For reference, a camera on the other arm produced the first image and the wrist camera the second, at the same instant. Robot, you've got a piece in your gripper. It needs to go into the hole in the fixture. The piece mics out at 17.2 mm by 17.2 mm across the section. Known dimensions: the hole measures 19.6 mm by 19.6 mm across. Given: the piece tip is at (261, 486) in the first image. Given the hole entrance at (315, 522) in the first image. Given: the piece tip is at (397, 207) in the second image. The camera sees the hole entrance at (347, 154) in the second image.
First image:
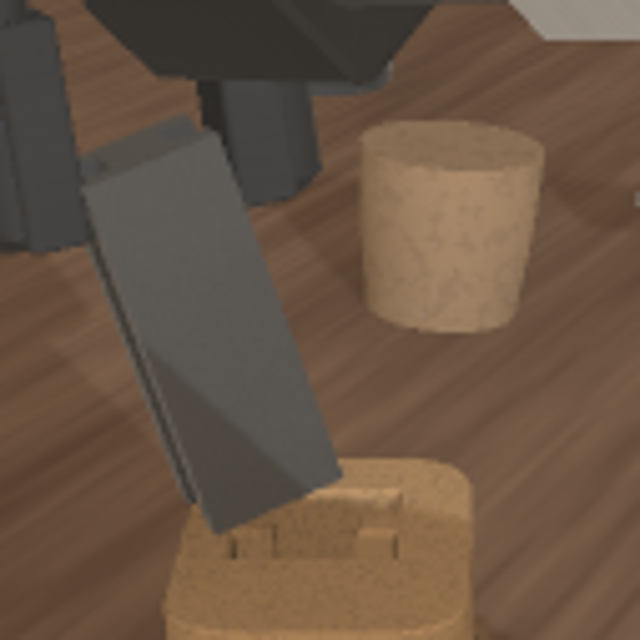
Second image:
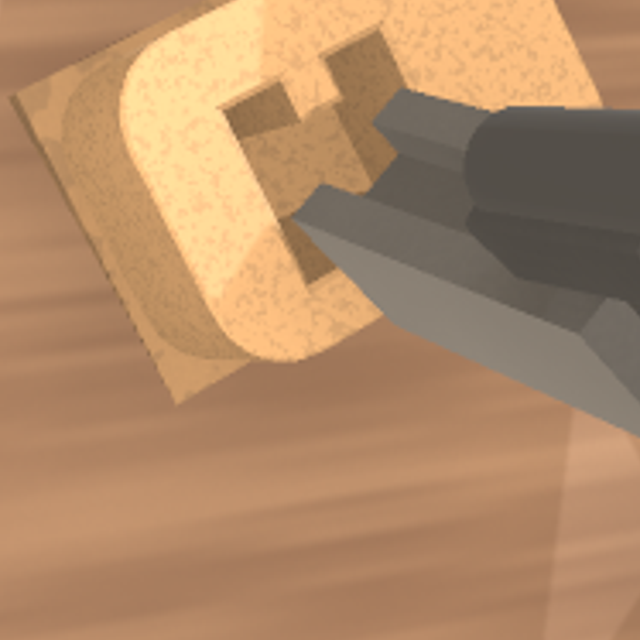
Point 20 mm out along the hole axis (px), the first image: (309, 371)
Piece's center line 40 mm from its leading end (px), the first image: (150, 194)
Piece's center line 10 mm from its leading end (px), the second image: (452, 227)
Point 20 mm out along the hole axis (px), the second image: (431, 135)
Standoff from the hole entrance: 5 mm
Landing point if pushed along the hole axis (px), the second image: (377, 210)
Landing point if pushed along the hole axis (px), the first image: (262, 523)

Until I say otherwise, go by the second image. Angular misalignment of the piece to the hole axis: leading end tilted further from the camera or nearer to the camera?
Nearer

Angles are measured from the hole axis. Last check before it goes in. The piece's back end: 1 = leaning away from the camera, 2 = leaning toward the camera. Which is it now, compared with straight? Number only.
1

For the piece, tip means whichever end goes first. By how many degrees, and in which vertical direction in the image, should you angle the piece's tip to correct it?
16° down

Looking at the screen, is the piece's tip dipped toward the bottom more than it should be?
No

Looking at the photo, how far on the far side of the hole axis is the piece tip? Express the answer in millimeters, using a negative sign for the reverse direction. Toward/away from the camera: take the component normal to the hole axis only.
2

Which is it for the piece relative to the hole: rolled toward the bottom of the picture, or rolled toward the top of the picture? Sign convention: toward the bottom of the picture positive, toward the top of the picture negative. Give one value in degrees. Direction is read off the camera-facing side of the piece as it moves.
22

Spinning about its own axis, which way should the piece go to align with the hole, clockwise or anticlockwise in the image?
It should go clockwise.

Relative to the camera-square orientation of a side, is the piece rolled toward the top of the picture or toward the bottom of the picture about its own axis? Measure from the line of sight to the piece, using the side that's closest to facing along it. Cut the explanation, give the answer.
Up
